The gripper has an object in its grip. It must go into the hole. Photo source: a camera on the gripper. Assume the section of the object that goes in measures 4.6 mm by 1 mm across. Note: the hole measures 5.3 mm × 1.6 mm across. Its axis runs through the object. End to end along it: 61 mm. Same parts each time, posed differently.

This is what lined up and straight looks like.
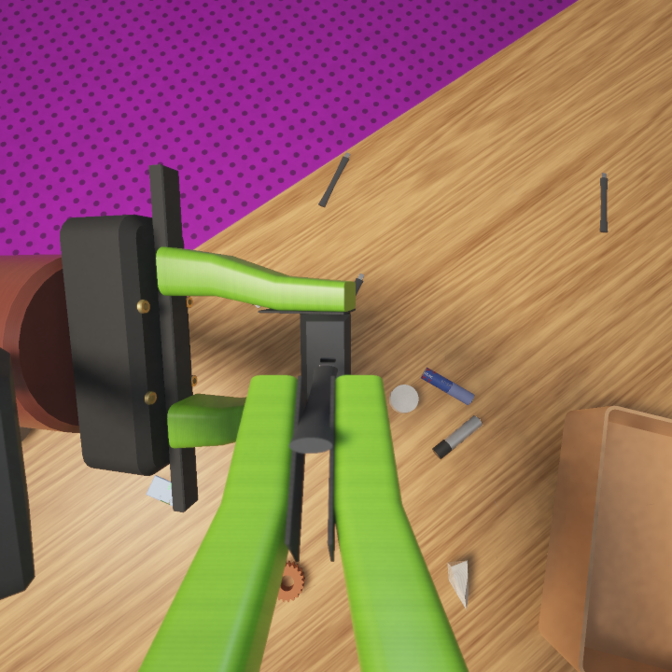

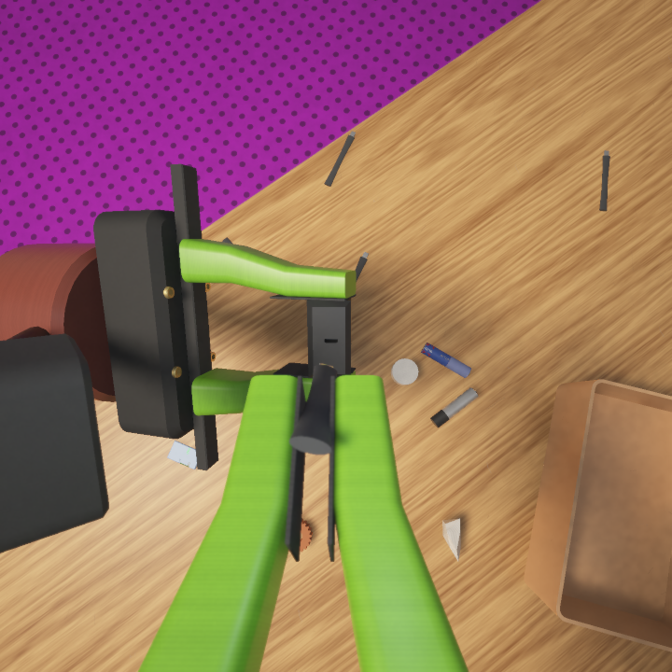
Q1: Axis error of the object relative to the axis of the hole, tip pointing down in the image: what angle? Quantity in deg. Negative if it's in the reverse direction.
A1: 4

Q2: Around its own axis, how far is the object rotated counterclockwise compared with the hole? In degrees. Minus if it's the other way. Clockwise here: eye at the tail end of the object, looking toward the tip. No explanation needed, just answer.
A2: -15

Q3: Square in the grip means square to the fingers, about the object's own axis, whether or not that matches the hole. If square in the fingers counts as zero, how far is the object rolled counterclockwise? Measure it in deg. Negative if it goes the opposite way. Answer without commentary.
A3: -15

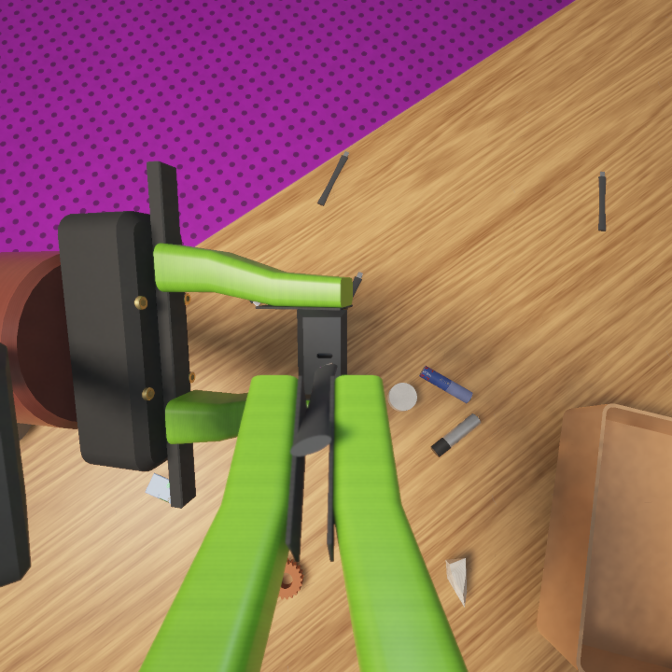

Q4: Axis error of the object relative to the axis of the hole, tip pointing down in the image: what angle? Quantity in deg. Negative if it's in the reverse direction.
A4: 0

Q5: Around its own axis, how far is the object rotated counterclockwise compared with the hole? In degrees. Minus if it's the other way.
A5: 21

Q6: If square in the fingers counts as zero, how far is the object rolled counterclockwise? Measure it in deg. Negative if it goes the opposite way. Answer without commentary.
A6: 21

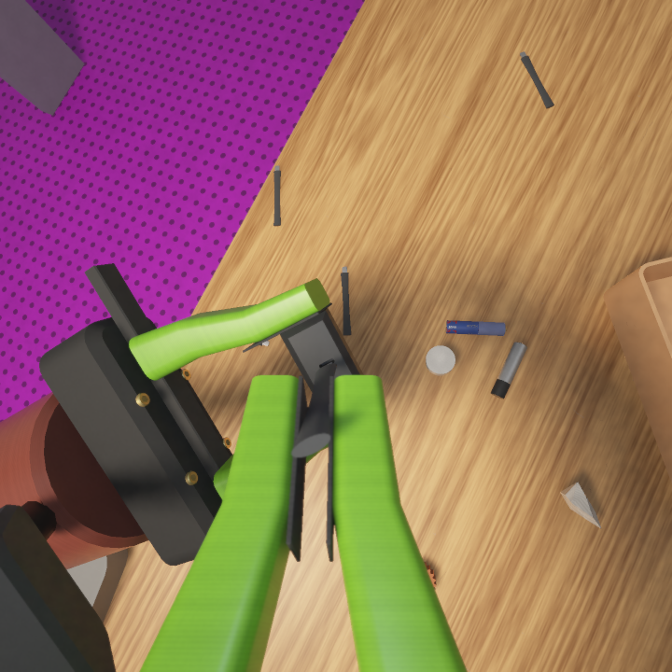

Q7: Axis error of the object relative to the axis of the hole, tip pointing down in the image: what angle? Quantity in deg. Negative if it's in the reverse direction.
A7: 0

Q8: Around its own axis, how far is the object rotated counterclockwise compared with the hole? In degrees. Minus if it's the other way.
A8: 0

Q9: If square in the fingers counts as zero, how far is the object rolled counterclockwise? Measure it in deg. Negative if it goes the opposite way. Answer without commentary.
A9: 28
